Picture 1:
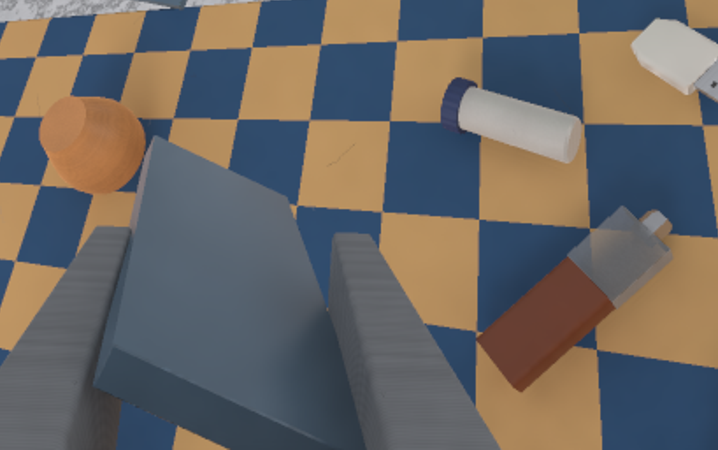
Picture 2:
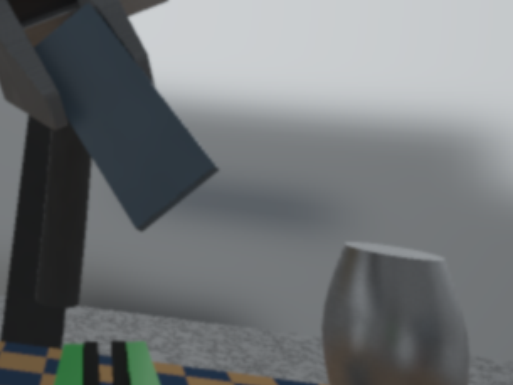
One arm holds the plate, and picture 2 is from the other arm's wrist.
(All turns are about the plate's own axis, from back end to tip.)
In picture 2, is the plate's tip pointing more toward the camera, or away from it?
Toward

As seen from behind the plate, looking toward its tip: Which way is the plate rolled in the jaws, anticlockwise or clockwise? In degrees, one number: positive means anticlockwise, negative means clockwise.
-24
